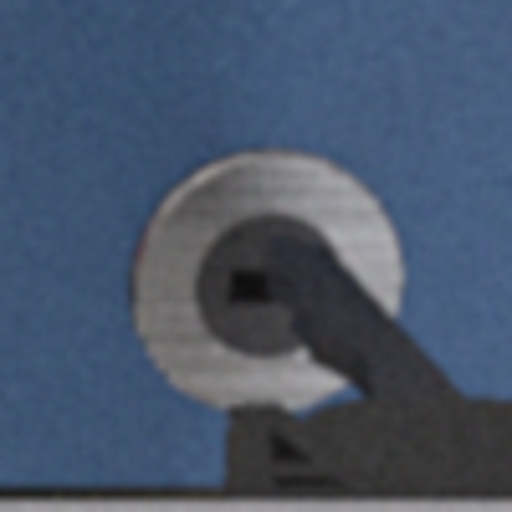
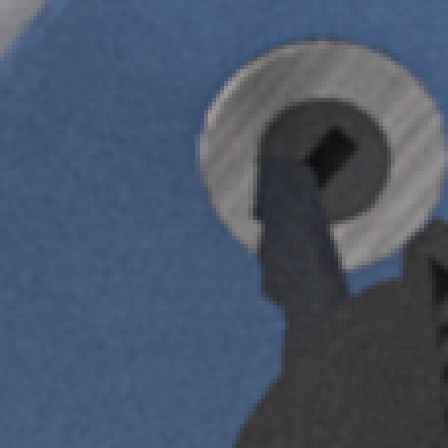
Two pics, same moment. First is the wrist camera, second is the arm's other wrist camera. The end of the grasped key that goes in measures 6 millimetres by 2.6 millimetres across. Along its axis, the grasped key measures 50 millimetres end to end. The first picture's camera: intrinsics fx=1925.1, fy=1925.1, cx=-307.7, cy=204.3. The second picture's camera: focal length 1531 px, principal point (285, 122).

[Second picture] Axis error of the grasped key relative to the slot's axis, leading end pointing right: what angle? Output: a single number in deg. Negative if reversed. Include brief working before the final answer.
Leading end at (272, 172)
30 mm back along its center line: (323, 364)
If it were straight, that would be at (268, 334)
The difference has a component of 54.2 px right
At about 15.41 px/mm, that's 54.2 / 15.41 = 3.5 mm
Its rear end leans asin(3.5 / 30) = 7° that way, so its leading end points left
=> -7
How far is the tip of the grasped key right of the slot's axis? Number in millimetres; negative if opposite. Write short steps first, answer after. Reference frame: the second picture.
Leading end at (272, 172), slot at (323, 162)
Gap along the axis ≈ 6.6 mm
Pushed straight in, it lands at (272, 146)
Its miss has a component of 50.3 px left
Scale that way ≈ 11.45 px/mm
Offset = 50.3 / 11.45 = 4.4 mm
=> -4.4
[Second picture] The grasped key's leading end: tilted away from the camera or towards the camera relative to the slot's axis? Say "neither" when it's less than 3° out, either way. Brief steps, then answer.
Leading end at (272, 172)
30 mm back along its center line: (323, 364)
If it were straight, that would be at (268, 334)
The difference has a component of 33.9 px away from the camera
At about 13.89 px/mm, that's 33.9 / 13.89 = 2.4 mm
Its rear end leans asin(2.4 / 30) = 5° that way, so its leading end points towards the camera
=> towards
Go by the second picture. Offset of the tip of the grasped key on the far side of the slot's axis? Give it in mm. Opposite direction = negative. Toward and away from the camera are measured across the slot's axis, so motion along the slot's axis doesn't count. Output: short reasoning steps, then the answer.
The second picture: leading end at (272, 172), slot at (323, 162)
The first picture: leading end at (276, 251), slot at (269, 286)
Let g be the gap along the axis, d the offset away from the second picture's camera, and s the offset to the right in the second picture
s ≈ -4.4 mm
In the second picture it looks 0.5 mm out along the axis: 0.34 g + 0.94 d + 0.04 s = 0.5
In the first picture it looks -1.3 mm out along the axis: 0.37 g - 0.17 d + 0.91 s = -1.3
Solving: g = 6.6 mm, d = -1.7 mm
=> -1.7
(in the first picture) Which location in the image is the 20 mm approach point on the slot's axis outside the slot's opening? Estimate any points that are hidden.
(353, 354)
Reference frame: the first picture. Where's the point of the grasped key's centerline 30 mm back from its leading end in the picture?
(423, 425)
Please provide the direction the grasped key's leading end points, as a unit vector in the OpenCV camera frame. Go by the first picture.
[-0.01, -0.33, 0.94]
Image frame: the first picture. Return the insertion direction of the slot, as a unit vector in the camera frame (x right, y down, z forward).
[0.00, -0.20, 0.98]
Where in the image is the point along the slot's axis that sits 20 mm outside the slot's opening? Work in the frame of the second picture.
(329, 253)
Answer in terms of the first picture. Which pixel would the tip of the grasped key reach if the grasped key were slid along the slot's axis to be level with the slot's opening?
(252, 232)
